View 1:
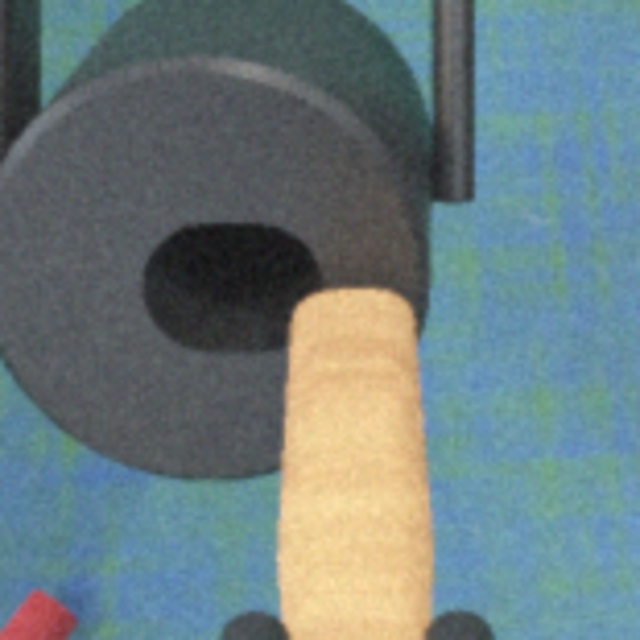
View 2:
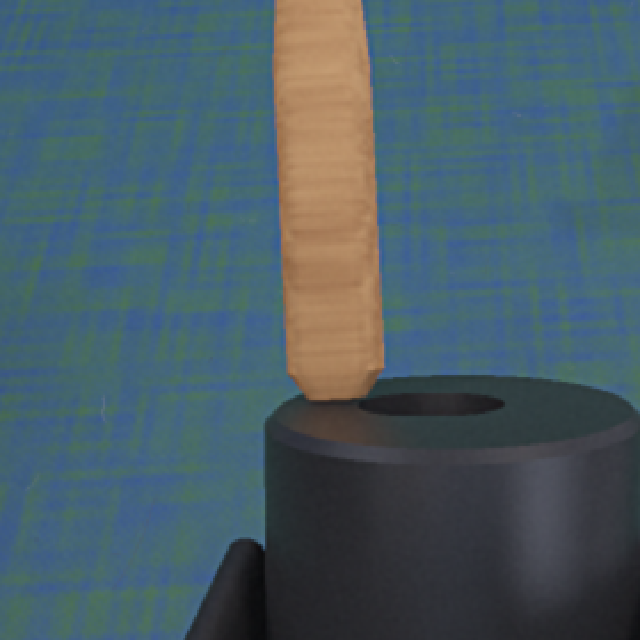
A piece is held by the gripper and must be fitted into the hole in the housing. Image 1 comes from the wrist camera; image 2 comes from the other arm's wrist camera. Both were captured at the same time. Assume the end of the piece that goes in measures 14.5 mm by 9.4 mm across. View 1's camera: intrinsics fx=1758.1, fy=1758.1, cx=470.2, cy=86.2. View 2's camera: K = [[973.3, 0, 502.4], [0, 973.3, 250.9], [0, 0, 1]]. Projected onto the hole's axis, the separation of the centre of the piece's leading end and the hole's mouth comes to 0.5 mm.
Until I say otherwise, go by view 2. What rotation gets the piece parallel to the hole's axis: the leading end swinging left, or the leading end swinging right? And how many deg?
Left, 2.5°
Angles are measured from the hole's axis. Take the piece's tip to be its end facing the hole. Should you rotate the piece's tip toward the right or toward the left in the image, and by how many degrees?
Toward the left, 2.5°
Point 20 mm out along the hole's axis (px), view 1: (211, 357)
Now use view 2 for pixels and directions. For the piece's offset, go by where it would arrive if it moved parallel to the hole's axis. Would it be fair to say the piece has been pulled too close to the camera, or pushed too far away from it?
pushed
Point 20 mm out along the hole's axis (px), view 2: (431, 267)
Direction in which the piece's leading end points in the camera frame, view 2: [0.05, 1.00, -0.03]
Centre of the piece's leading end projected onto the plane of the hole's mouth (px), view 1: (353, 309)
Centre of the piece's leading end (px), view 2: (337, 396)
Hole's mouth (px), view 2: (431, 404)
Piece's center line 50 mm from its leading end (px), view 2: (321, 65)
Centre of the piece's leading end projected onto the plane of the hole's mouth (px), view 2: (337, 400)
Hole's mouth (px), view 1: (233, 288)
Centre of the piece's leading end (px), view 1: (353, 310)
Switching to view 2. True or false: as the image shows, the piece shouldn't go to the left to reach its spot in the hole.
True
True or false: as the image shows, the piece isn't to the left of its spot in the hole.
False
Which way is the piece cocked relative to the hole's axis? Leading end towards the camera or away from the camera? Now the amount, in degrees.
Towards, 4.9°
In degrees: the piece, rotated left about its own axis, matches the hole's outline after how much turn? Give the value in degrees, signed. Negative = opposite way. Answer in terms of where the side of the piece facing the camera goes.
0.0
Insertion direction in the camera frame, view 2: [0.00, 1.00, 0.05]
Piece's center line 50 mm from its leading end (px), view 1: (356, 558)
